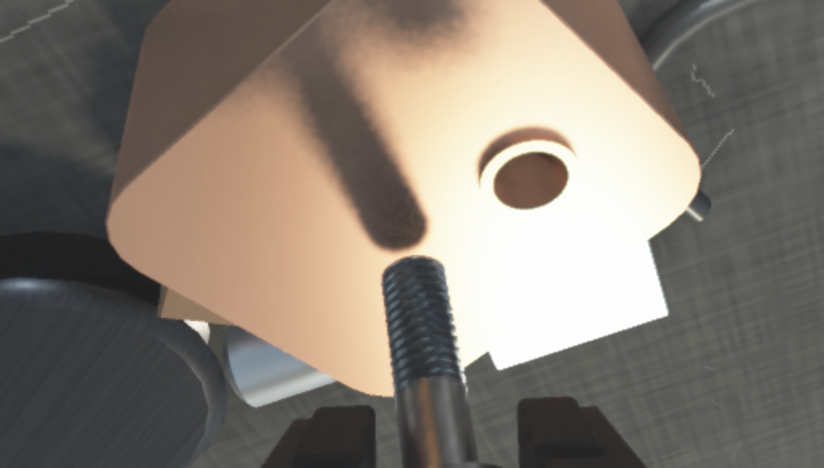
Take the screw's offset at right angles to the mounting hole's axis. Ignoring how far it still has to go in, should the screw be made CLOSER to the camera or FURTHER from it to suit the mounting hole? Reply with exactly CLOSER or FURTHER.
CLOSER

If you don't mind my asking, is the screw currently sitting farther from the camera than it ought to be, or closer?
farther

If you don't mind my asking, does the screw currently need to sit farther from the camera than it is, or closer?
closer

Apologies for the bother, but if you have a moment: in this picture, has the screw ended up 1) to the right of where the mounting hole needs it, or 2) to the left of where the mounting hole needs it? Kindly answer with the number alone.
2

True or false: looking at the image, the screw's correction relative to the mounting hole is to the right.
True

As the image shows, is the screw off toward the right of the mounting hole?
No

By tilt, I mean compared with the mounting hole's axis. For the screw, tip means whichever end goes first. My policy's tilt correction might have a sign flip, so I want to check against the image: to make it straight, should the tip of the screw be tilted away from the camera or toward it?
The tip should be tilted away from the camera.

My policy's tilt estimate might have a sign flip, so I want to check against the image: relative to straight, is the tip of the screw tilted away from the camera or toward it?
The tip is tilted toward the camera.
